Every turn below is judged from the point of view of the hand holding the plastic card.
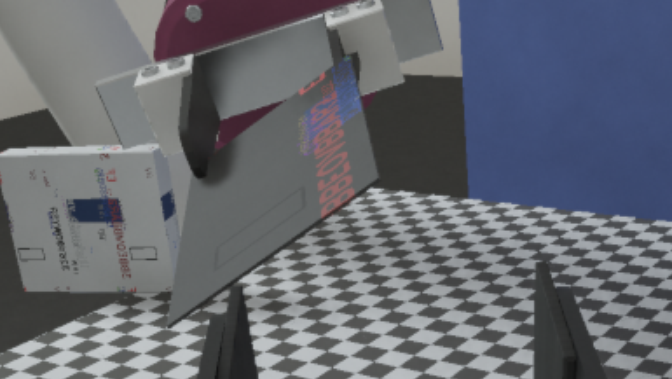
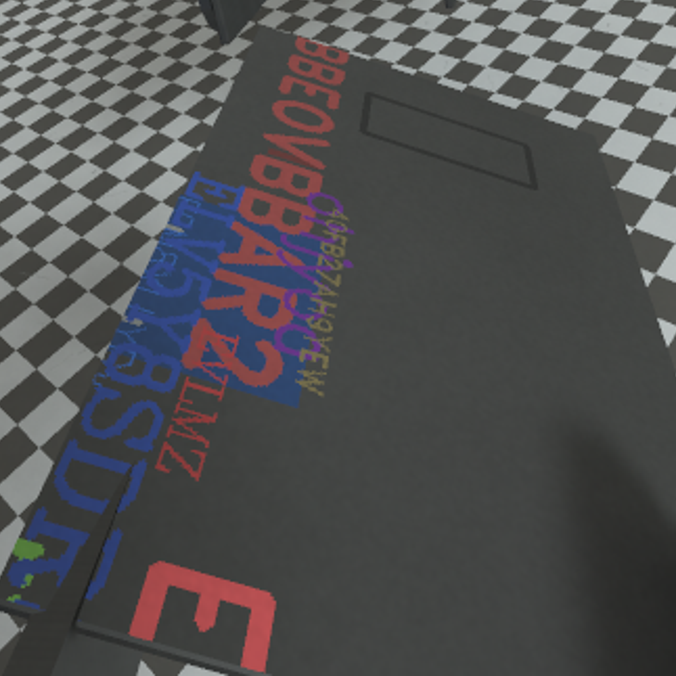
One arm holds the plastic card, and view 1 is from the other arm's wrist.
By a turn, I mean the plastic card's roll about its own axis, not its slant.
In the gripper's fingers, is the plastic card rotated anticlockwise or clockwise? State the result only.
clockwise
